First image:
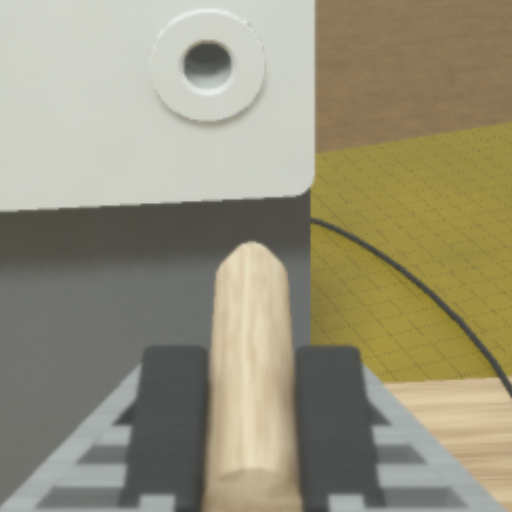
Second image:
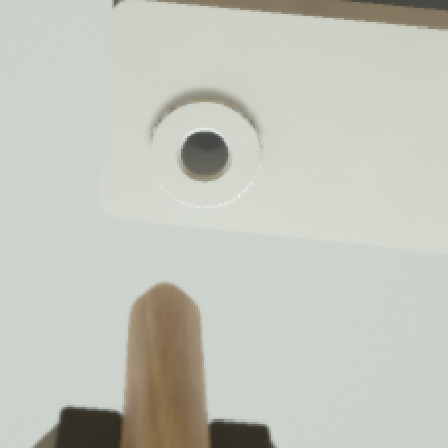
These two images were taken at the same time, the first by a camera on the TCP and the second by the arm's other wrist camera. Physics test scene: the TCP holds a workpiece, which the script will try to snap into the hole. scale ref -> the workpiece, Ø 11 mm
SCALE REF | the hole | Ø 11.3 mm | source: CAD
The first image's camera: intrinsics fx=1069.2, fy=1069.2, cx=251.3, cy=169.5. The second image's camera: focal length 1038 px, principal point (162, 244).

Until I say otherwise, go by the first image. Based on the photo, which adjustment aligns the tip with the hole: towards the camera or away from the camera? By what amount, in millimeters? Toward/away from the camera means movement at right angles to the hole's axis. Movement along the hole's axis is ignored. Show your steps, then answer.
The first image: tip at (251, 260), hole at (207, 67)
The second image: tip at (164, 300), hole at (204, 155)
Let g be the gap along the axis, d the offset away from the first image's camera, and s the offset to the right in the first image
s ≈ 3.2 mm
In the first image it looks 30.7 mm out along the axis: 0.31 g + 0.95 d - 0.02 s = 30.7
In the second image it looks 23.6 mm out along the axis: 0.33 g - 0.94 d + 0.1 s = 23.6
Solving: g = 84.4 mm, d = 4.9 mm
Final answer: towards, 4.9 mm
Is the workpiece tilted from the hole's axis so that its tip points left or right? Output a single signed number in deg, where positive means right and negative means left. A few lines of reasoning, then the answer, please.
Tip at (251, 260)
50 mm back along its center line: (251, 471)
If it were straight, that would be at (284, 467)
The difference has a component of 32.7 px left
At about 8.76 px/mm, that's 32.7 / 8.76 = 3.7 mm
Its rear end leans asin(3.7 / 50) = 4° that way, so its tip points right
Final answer: 4
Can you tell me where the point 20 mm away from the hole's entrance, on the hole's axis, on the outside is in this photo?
(211, 96)
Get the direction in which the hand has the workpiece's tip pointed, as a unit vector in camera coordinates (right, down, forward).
[0.00, -0.40, 0.91]
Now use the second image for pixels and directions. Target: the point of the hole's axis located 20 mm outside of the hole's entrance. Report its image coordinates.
(201, 185)
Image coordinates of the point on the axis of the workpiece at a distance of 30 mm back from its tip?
(165, 402)
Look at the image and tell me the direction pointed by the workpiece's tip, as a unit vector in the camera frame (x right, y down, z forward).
[0.00, -0.40, 0.91]
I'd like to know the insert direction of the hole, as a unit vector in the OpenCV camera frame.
[0.07, -0.40, 0.91]
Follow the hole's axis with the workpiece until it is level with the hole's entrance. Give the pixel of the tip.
(191, 135)
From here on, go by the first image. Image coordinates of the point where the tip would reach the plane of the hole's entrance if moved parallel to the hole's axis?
(224, 85)
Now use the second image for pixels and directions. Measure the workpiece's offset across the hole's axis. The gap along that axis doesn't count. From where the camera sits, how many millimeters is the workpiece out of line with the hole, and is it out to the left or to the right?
3.7 mm, to the left
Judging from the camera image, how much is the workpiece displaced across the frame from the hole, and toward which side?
3.7 mm toward the left
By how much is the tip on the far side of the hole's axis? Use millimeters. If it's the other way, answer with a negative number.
-4.3
